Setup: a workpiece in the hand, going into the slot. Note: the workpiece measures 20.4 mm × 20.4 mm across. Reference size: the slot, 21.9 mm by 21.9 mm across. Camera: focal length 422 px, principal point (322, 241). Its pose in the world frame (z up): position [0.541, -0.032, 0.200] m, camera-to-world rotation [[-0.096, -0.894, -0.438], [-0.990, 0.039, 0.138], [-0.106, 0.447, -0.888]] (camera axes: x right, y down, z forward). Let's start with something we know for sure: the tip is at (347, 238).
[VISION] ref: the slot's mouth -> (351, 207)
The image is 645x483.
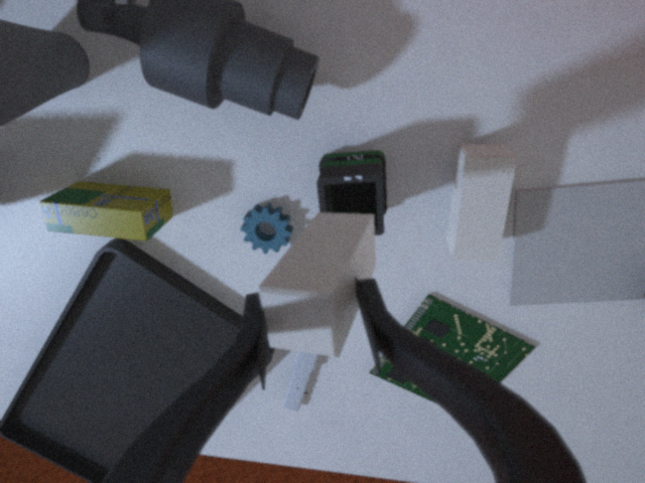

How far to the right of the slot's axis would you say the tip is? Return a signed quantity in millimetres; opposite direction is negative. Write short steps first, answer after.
Tip at (347, 238), slot at (351, 207)
Gap along the axis ≈ 29.8 mm
Pushed straight in, it lands at (351, 207)
Its miss has a component of 0.4 px right
Scale that way ≈ 2.35 px/mm
Offset = 0.4 / 2.35 = 0.2 mm
Final answer: 0.2
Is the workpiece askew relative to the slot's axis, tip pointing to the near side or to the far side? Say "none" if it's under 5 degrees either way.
none
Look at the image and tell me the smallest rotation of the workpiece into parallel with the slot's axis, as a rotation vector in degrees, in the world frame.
[12, 1, 0]
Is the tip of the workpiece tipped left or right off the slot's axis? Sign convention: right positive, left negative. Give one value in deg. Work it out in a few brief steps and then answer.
Tip at (347, 238)
50 mm back along its center line: (299, 322)
If it were straight, that would be at (337, 323)
The difference has a component of 38.6 px left
At about 3.81 px/mm, that's 38.6 / 3.81 = 10.1 mm
Its tail end leans asin(10.1 / 50) = 12° that way, so its tip points right
Final answer: 12
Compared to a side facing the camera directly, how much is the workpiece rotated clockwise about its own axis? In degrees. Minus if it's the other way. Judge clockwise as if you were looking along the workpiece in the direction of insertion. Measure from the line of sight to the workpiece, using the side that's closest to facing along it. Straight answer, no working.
-30
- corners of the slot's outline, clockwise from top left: (323, 184), (375, 181), (377, 229), (328, 231)
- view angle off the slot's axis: 22 degrees
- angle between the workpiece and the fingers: 23 degrees
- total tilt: 12 degrees
